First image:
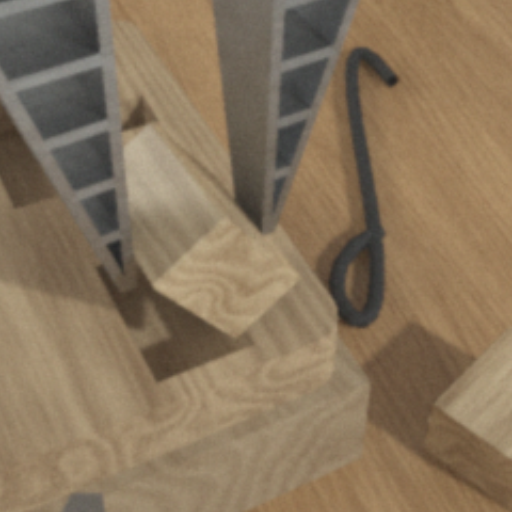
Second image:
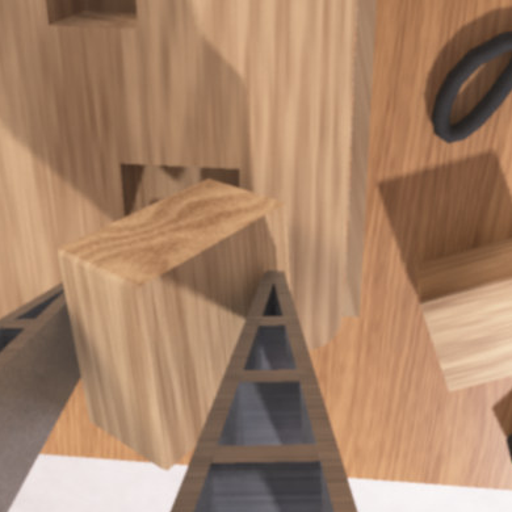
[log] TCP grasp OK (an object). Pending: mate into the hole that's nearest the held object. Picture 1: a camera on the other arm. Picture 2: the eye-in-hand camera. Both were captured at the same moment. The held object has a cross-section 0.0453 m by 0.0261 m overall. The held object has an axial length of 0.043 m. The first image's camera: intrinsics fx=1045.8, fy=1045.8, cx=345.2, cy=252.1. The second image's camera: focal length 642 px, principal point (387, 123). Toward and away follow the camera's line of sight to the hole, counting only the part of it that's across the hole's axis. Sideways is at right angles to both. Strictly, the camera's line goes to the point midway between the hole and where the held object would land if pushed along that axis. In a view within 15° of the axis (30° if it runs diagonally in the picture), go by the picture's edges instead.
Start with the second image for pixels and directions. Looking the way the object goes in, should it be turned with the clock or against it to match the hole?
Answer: With it
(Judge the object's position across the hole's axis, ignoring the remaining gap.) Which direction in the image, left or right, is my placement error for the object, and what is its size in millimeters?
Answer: Right, 18.7 mm
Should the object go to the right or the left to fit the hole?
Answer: It should go to the left.
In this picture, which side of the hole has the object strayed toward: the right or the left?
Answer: It has strayed toward the right.
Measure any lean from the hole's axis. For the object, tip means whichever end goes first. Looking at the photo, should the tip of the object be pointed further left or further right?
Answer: It should be pointed further left.
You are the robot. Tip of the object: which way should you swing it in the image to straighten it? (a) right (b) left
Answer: b
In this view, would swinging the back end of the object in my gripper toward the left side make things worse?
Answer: Yes
